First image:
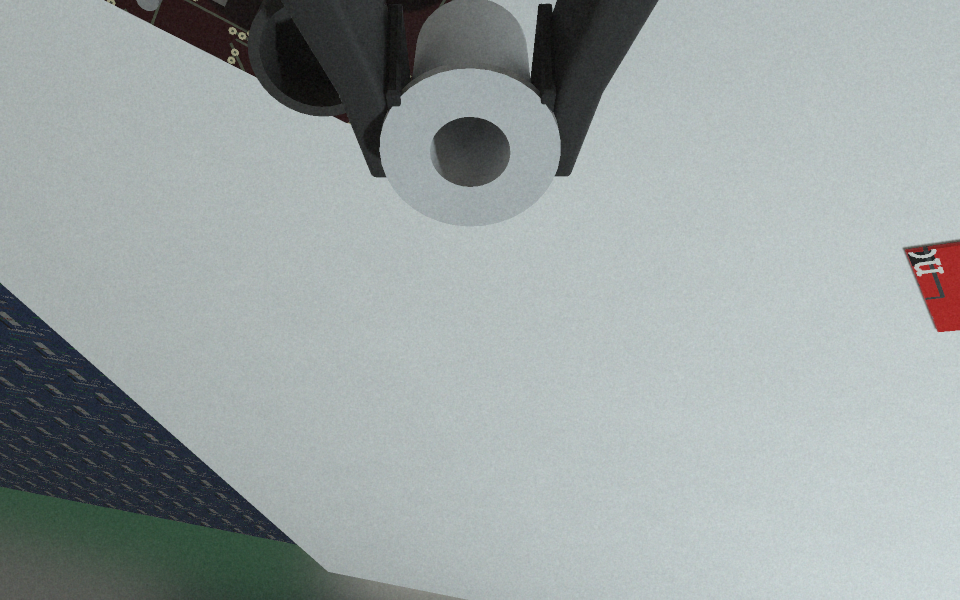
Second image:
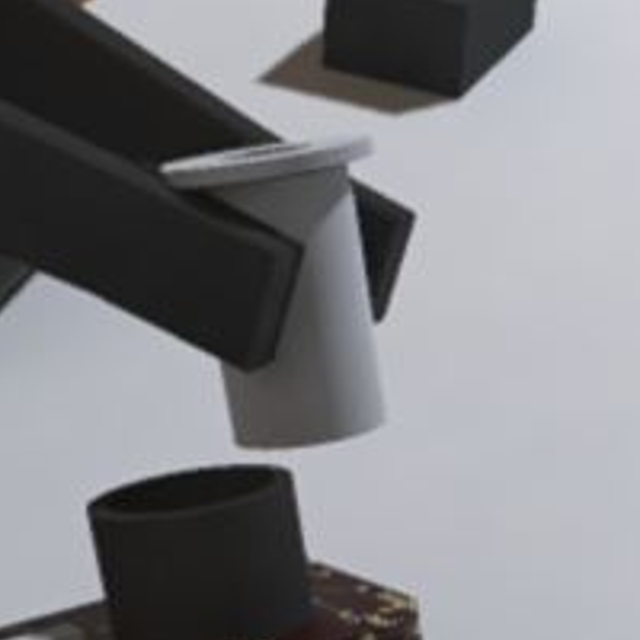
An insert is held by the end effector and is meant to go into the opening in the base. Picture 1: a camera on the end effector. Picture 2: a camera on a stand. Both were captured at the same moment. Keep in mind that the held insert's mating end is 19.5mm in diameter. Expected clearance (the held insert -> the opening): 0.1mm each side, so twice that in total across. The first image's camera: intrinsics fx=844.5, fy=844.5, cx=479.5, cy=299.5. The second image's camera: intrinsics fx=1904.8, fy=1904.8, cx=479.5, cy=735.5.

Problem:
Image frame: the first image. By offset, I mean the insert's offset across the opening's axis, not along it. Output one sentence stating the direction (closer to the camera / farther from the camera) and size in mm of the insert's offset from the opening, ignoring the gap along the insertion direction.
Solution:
The insert is 6 mm closer to the camera.

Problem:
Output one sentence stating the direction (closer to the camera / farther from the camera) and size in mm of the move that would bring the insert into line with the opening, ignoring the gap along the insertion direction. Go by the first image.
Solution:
Move it 6 mm farther from the camera.

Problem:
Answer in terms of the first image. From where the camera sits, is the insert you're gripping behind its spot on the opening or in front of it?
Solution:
In front

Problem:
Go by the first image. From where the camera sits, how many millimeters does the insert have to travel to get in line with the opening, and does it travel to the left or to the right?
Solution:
27 mm, to the left

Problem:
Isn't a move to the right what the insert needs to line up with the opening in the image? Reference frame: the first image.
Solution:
No

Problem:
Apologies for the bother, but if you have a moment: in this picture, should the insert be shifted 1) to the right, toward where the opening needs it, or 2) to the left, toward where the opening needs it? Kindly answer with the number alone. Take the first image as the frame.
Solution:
2
